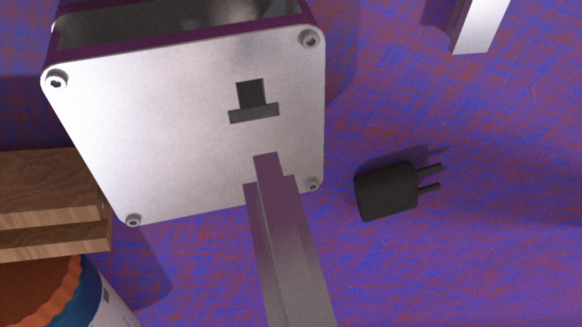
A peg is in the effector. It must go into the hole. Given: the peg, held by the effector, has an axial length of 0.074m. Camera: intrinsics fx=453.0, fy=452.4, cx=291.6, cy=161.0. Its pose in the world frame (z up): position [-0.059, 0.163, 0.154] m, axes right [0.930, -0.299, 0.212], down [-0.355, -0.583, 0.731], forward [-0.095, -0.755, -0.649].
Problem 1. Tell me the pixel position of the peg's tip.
[267, 171]

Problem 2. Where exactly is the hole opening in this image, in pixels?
[252, 100]

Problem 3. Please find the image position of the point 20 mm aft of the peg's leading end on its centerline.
[280, 227]

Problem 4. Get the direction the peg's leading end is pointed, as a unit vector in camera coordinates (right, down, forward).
[-0.21, -0.73, 0.65]

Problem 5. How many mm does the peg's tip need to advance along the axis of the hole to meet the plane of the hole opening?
33.2 mm

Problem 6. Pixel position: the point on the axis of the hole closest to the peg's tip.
[269, 172]

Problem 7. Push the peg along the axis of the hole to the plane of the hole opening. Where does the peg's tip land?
[250, 99]

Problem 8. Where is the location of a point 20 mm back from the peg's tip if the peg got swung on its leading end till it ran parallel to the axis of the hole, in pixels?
[280, 227]

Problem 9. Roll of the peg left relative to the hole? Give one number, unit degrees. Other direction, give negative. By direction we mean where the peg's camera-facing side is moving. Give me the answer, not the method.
0.0

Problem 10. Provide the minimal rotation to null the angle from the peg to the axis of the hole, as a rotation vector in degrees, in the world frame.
[0, 0, 0]

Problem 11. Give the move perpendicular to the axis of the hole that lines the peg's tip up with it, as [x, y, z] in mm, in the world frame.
[0.5, -1.0, 0.0]

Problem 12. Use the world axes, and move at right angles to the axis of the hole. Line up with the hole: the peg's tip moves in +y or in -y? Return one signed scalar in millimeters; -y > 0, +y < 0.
1.0

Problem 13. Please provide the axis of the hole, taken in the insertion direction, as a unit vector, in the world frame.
[0.00, 0.00, -1.00]

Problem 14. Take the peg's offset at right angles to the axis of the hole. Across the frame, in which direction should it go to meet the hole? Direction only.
right

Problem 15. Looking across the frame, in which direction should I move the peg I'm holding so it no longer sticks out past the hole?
To the right.

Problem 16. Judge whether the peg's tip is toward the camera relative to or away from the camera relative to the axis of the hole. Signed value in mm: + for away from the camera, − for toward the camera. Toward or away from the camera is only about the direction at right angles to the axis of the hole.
-0.9
